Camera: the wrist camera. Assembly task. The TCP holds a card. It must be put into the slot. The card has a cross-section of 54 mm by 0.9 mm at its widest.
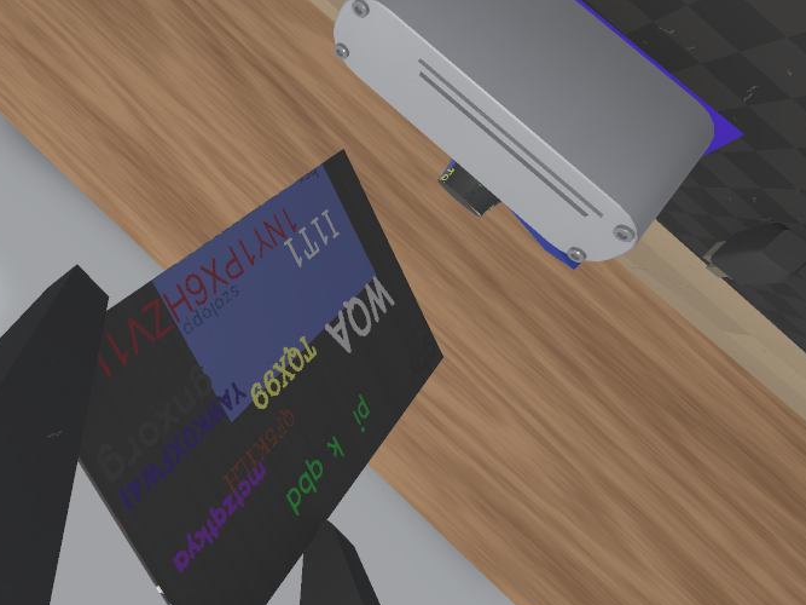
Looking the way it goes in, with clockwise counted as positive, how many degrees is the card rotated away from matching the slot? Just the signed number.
+24

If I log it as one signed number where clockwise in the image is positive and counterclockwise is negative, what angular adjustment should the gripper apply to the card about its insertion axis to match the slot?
-24°

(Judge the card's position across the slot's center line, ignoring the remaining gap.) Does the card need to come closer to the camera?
No.

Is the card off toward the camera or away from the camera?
toward the camera

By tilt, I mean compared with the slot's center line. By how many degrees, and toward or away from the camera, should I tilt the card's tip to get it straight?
28 degrees, toward the camera.

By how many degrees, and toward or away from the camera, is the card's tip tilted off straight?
28 degrees, away from the camera.

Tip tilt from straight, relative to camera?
28° away from the camera.
